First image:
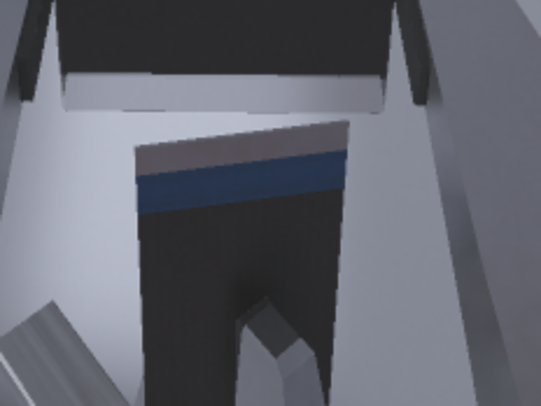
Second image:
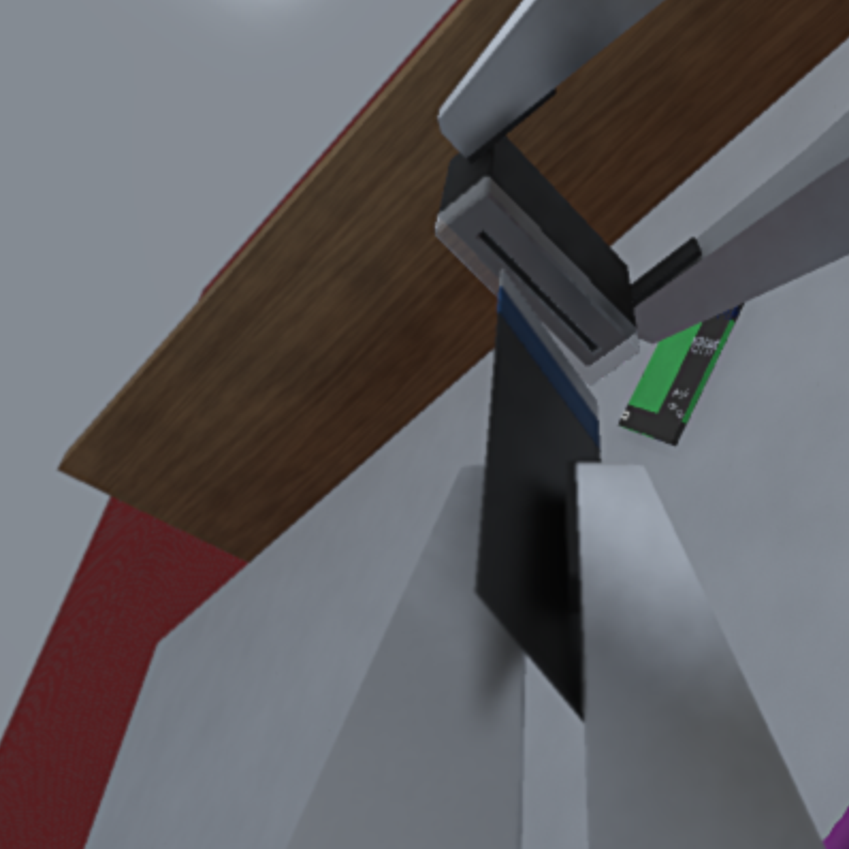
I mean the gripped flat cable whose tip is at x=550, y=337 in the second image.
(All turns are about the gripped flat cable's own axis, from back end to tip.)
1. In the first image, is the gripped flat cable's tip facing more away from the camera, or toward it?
toward

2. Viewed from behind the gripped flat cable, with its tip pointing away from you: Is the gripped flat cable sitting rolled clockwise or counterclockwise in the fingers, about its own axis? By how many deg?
counterclockwise, 31°

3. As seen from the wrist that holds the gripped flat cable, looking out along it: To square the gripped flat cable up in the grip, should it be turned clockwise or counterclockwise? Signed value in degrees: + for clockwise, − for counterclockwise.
31
